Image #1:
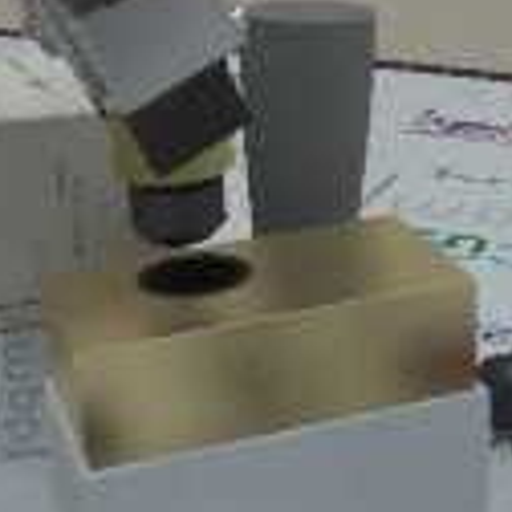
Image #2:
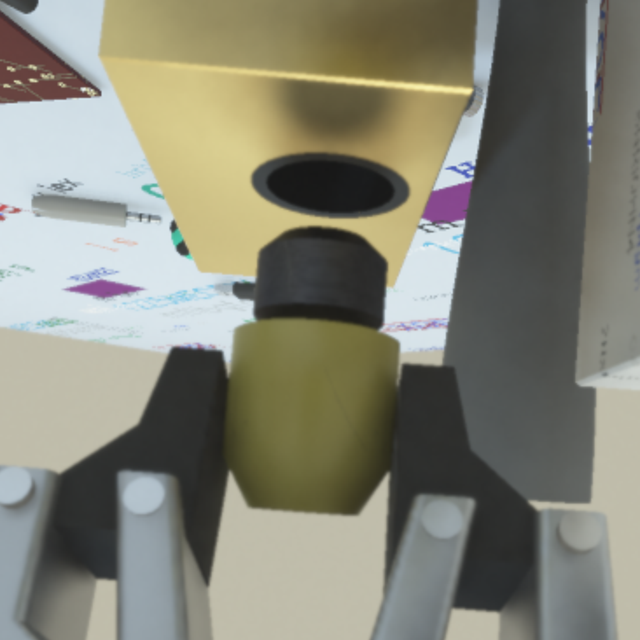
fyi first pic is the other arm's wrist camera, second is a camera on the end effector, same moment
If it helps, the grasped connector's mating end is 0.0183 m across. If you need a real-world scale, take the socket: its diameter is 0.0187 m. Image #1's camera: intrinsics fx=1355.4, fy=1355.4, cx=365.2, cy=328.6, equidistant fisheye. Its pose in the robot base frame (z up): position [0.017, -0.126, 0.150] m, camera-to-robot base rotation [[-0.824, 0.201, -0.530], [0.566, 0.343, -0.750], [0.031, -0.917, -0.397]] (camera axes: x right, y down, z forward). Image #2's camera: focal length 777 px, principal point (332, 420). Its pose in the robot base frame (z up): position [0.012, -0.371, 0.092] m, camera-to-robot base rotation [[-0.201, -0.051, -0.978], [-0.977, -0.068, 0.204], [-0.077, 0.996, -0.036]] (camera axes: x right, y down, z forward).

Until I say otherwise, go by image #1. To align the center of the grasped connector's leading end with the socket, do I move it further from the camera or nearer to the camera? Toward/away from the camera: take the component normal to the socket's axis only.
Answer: further

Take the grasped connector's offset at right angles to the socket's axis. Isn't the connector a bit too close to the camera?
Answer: Yes

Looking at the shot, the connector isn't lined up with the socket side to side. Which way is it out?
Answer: Left
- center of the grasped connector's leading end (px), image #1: (180, 234)
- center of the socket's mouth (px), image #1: (194, 274)
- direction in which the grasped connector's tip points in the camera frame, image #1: [0.04, 0.91, 0.42]
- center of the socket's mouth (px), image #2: (330, 188)
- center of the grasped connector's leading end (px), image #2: (324, 242)
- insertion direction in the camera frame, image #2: [0.08, -0.99, 0.11]
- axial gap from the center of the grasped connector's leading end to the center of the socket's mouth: 0.88 cm
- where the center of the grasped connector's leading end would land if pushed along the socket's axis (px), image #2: (329, 182)
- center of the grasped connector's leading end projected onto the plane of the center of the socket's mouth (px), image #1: (184, 277)

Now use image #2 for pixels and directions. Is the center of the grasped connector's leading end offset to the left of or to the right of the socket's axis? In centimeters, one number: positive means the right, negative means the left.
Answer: -0.02

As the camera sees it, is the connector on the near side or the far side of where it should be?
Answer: the near side

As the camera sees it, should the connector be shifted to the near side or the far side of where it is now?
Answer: the far side
